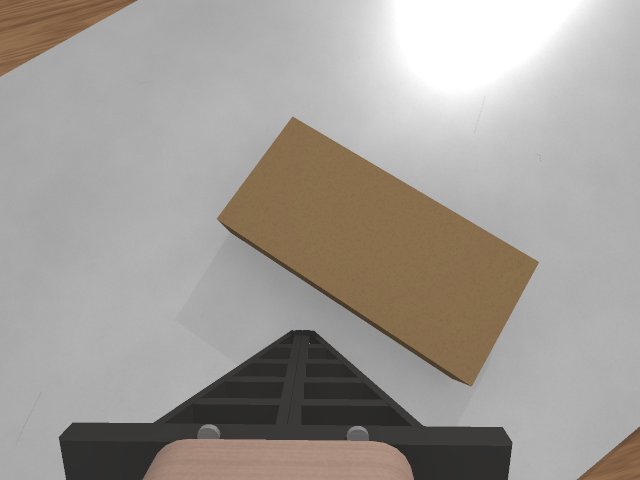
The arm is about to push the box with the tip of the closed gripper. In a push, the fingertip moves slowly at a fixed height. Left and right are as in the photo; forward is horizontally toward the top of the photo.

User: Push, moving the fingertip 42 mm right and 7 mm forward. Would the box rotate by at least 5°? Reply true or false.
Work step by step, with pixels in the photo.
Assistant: The push goes from [302, 335] to [405, 317].
In the photo, it goes mostly right.
The center of mass is at [371, 245].
The push's line passes below the center of mass.
Pushing right, below the center of mass, turns it counterclockwise.
Answer: true
